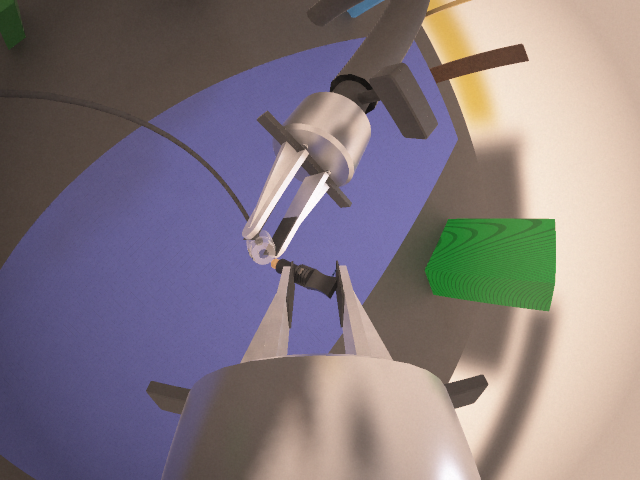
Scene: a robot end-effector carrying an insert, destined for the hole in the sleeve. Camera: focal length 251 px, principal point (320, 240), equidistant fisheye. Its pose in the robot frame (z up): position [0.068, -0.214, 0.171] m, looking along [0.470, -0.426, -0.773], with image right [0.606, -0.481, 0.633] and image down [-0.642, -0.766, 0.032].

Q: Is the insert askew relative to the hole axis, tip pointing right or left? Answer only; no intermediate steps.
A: left
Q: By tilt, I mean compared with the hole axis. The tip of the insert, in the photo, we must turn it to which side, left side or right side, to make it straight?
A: right
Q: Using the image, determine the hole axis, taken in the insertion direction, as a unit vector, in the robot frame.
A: [0.43, 0.09, -0.90]
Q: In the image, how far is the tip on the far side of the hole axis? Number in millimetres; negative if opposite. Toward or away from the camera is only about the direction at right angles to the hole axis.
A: 2.8
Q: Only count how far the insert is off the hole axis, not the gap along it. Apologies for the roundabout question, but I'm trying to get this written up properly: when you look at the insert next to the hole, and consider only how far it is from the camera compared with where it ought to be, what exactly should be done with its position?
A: Move it closer to the camera
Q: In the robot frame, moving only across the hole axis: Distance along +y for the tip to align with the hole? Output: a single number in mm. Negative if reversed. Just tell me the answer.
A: 3.9
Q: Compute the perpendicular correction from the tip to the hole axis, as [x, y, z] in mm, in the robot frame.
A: [-3.6, 3.9, -1.3]
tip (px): (274, 263)
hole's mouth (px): (263, 254)
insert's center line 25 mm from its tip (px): (301, 274)
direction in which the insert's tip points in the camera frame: [-0.78, -0.22, 0.59]
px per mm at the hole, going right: 1.4
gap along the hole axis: 13.5 mm
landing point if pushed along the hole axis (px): (270, 254)
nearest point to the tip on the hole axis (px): (266, 262)
